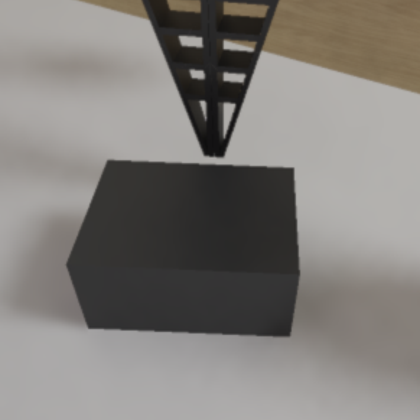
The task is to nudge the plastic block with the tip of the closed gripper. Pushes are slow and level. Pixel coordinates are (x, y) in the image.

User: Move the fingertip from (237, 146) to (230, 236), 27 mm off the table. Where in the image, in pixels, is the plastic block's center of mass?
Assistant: (195, 244)

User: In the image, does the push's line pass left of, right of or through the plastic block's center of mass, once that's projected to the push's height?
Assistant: Right of it

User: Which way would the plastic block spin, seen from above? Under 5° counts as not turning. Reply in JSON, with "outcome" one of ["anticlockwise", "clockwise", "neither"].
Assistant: {"outcome": "clockwise"}
